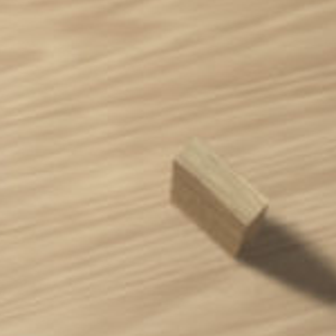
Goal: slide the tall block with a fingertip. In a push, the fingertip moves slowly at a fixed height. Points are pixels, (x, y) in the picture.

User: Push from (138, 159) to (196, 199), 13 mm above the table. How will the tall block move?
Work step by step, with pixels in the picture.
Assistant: In the picture, it goes mostly right.
The center of mass is at (216, 201). Projected to the push's height, it's at (212, 214).
The push's line passes through the center of mass.
Pushing right, through the center of mass, slides it with almost no turn.
Answer: It slides along with almost no turn.
